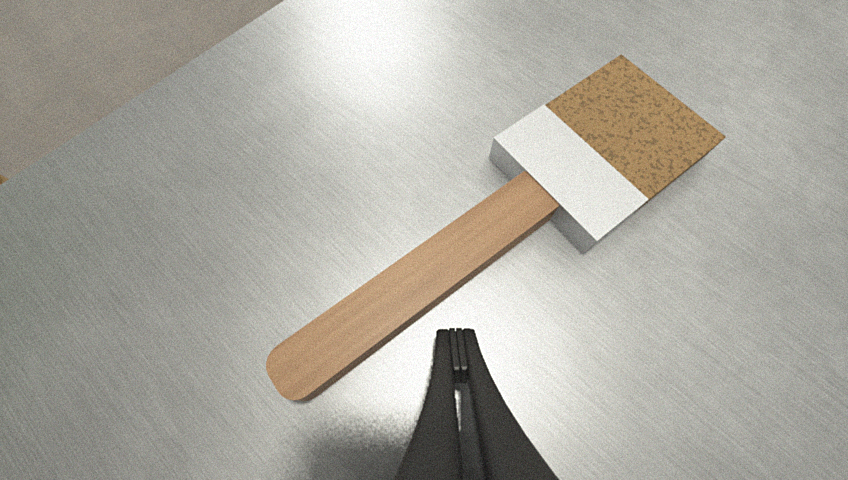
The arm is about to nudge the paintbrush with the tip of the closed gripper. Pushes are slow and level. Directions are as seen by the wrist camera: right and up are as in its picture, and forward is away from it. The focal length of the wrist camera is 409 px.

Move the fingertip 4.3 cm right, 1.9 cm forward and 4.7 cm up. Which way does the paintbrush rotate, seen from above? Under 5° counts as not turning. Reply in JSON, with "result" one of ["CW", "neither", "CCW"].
{"result": "neither"}

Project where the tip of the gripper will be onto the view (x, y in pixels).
[568, 194]

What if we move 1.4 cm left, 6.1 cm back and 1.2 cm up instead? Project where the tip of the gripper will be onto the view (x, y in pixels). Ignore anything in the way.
[400, 345]

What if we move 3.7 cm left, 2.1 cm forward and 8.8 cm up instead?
[350, 84]

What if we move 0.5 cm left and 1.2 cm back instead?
[442, 344]
